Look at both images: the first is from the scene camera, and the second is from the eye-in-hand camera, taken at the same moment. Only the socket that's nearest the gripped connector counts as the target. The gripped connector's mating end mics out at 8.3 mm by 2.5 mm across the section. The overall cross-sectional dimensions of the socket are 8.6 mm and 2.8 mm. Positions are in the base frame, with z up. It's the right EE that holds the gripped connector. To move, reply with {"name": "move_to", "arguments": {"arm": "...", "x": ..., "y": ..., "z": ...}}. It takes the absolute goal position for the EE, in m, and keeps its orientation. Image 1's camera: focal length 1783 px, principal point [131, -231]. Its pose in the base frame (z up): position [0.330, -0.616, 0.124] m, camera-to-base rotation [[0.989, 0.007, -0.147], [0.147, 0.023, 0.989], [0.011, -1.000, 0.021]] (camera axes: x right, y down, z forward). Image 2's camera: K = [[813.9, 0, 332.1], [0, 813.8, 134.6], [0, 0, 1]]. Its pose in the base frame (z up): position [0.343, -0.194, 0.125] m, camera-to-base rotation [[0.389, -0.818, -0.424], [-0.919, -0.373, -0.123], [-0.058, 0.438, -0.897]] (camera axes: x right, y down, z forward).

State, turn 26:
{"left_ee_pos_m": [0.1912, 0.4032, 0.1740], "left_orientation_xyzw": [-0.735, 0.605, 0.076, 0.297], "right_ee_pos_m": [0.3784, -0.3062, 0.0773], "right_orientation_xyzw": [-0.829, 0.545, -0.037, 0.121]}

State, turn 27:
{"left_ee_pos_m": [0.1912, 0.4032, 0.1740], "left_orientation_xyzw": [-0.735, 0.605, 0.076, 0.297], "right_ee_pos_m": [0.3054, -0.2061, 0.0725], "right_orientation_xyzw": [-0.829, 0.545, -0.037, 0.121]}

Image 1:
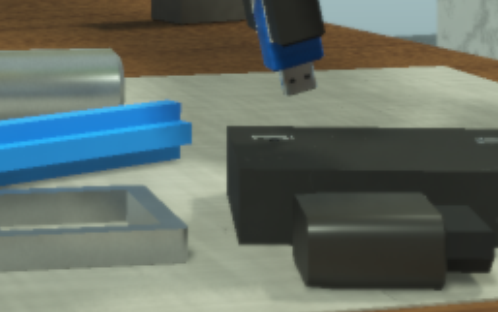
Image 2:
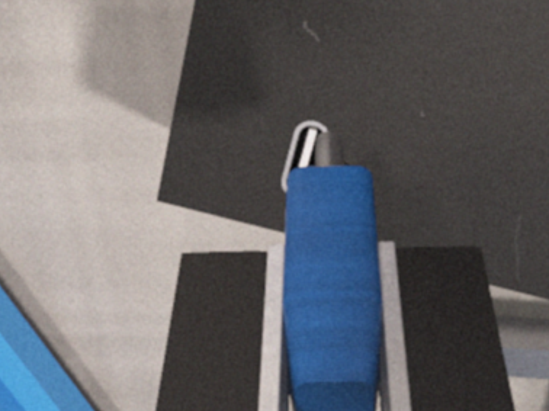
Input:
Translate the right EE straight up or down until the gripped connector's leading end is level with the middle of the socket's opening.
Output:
{"name": "move_to", "arguments": {"arm": "right", "x": 0.3054, "y": -0.2061, "z": 0.0615}}

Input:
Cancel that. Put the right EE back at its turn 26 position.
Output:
{"name": "move_to", "arguments": {"arm": "right", "x": 0.3784, "y": -0.3062, "z": 0.0773}}
